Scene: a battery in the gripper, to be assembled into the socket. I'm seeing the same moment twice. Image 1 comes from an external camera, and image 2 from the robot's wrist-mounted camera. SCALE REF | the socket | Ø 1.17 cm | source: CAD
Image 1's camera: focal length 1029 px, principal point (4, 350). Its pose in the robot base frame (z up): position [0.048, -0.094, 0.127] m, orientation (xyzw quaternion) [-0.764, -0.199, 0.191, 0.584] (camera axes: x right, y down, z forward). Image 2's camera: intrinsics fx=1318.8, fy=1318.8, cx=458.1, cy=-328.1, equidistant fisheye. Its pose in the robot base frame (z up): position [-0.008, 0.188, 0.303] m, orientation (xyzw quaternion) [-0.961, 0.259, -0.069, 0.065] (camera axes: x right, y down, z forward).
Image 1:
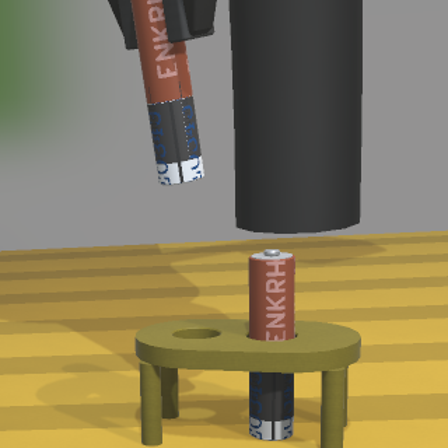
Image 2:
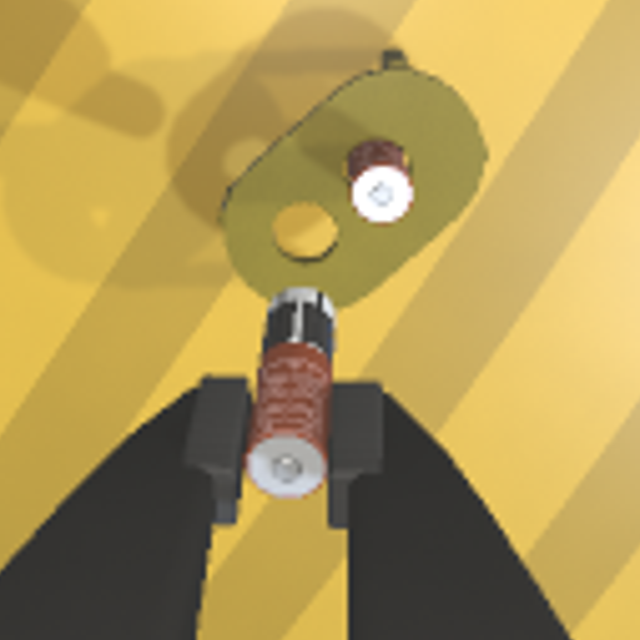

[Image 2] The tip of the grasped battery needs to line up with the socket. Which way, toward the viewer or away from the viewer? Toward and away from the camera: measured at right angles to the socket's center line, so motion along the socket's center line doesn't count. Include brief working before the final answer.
Image 2: tip at (301, 315), socket at (304, 233)
Image 1: tip at (181, 180), socket at (196, 332)
Let g be the gap along the axis, d the offset away from image 2's camera, and s the offset to the right in image 2
s ≈ 0.1 mm
In image 2 it looks 13.0 mm out along the axis: 0.26 g + 0.97 d = 13.0
In image 1 it looks 35.6 mm out along the axis: 0.97 g - 0.13 d - 0.2 s = 35.6
Solving: g = 37.2 mm, d = 3.4 mm
Answer: toward
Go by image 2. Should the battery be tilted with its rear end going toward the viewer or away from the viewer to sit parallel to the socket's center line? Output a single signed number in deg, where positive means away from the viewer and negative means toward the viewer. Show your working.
If it were straight, the battery would be seen about 19° from end-on
It's seen about 27° from end-on
Its rear end leans 27 - 19 = 8° away from the viewer, so its tip points toward the viewer
Answer: -8
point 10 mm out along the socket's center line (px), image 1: (195, 292)
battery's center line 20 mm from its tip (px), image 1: (169, 94)
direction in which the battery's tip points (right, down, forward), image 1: [0.19, 0.94, 0.28]
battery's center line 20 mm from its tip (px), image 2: (295, 377)
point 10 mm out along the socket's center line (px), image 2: (303, 248)
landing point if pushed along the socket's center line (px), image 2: (304, 252)
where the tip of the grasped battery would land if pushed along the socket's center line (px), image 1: (184, 335)
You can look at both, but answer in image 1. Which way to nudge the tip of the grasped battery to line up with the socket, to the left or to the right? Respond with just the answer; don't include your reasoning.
right
